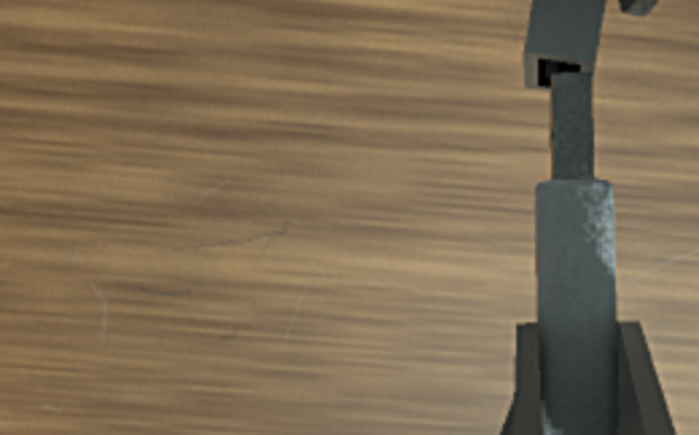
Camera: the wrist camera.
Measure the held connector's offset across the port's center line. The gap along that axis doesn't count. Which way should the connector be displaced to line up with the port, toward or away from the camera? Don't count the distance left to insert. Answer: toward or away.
away
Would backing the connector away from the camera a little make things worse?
No
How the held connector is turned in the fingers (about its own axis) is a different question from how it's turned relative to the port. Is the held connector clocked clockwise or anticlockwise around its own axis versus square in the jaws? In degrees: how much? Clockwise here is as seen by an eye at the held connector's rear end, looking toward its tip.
0 degrees
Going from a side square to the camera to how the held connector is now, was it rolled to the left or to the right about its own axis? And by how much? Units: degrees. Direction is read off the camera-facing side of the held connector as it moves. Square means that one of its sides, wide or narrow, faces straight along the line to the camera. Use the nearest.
2 degrees right
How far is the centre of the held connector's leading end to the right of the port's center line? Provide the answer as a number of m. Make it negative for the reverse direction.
0.0016
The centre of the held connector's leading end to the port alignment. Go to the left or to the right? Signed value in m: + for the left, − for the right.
0.0016
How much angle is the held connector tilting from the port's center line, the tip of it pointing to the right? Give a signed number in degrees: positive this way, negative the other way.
-11
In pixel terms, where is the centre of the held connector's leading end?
(570, 86)
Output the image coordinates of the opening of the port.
(558, 75)
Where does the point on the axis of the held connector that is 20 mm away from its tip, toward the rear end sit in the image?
(574, 262)
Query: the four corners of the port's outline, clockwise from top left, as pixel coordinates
(537, 57), (581, 64), (577, 92), (537, 86)
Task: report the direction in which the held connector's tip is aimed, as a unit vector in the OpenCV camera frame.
[-0.02, -1.00, 0.03]
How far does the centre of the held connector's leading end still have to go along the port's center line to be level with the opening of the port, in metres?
0.0022 m
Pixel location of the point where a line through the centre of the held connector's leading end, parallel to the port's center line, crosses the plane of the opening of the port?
(573, 67)
